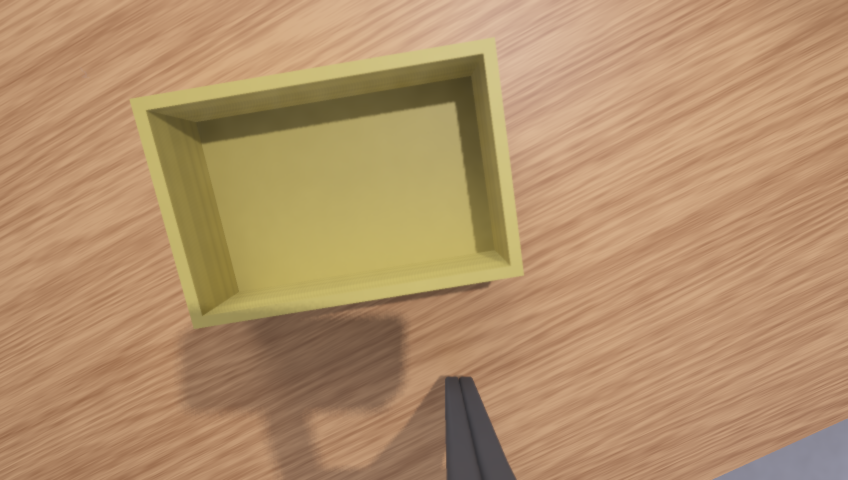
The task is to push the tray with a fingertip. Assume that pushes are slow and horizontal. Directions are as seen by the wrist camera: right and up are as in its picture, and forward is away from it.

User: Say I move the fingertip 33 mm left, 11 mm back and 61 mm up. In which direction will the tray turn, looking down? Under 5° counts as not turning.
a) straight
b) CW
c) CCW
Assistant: a

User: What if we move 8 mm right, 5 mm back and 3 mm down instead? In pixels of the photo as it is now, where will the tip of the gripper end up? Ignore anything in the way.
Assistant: (478, 397)
